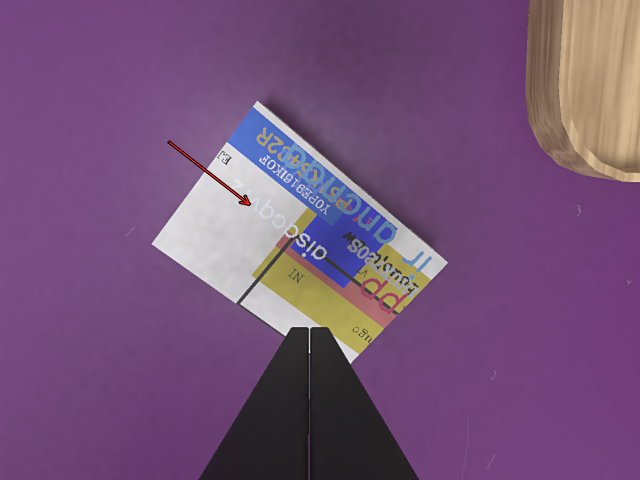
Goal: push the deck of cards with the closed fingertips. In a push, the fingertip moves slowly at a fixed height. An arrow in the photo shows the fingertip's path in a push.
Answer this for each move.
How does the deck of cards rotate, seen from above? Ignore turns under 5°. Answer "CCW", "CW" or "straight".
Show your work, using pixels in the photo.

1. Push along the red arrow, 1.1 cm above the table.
Center of mass: (302, 246)
Path: (169, 142) to (249, 204)
Looking along the push, its line passes 0.1 cm left of the center of mass.
That leaves almost no lever to turn it.
Answer: straight
